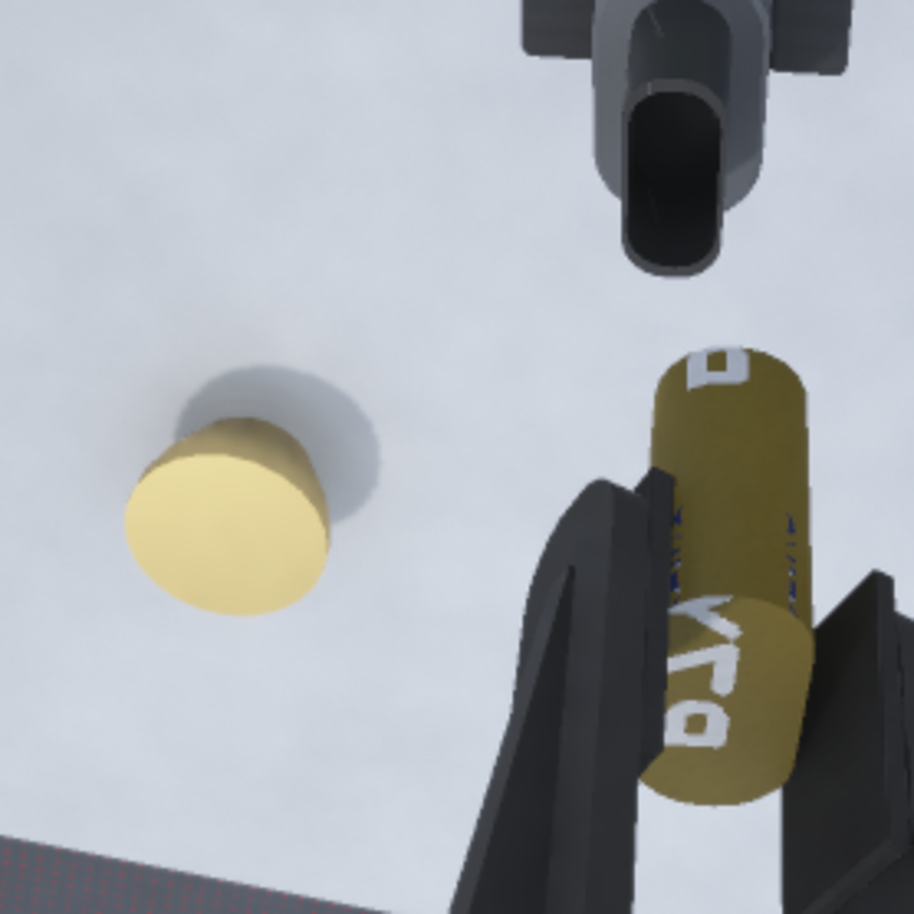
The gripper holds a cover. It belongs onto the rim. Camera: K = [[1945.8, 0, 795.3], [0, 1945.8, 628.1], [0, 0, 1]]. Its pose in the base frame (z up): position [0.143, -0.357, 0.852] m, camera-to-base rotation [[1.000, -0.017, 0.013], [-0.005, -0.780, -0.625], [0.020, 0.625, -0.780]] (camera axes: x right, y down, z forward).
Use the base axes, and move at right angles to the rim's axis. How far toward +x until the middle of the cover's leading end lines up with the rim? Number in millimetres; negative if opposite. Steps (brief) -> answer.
Move to the right ≈ -5.7 mm, along [1.00, -0.09, 0.01]
Move away from the viewer ≈ -10.5 mm, along [-0.09, -0.98, -0.15]
x: -5.7 × 1.0 + -10.5 × -0.09 = -4.8 mm
Final answer: -4.8

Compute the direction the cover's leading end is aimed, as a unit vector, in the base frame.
[0.01, 0.15, -0.99]

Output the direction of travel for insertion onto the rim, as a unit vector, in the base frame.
[0.02, 0.15, -0.99]

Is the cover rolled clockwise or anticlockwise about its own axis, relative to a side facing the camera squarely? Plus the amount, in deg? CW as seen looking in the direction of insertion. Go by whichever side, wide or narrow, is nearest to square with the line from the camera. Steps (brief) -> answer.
Across its leading end, its midline runs from [649, 450] to [798, 462]
Square to the camera, that would run from [649, 455] to [798, 458]
So it's rolled about 5° clockwise
Final answer: 5° clockwise

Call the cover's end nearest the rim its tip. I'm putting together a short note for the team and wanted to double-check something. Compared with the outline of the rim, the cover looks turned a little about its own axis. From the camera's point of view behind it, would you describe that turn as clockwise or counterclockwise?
Clockwise

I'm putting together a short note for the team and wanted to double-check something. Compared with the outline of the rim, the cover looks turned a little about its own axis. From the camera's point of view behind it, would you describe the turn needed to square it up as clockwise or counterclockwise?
Counterclockwise

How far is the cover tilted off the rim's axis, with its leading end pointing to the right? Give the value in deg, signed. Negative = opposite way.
-1

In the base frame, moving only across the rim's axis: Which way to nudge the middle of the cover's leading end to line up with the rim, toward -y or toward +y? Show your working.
Move to the right ≈ -5.7 mm, along [1.00, -0.09, 0.01]
Move away from the viewer ≈ -10.5 mm, along [-0.09, -0.98, -0.15]
y: -5.7 × -0.09 + -10.5 × -0.98 = 10.8 mm
Final answer: +y

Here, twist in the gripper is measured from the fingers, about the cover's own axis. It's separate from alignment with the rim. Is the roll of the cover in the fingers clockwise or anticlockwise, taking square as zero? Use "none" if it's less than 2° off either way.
Anticlockwise

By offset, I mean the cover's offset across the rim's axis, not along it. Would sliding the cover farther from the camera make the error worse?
Yes
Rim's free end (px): [673, 182]
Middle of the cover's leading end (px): [724, 456]
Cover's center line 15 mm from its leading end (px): [722, 588]
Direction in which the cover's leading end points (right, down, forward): [-0.01, -0.74, 0.68]
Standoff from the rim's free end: 22.9 mm
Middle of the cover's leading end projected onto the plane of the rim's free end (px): [731, 285]
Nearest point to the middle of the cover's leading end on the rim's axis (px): [659, 352]
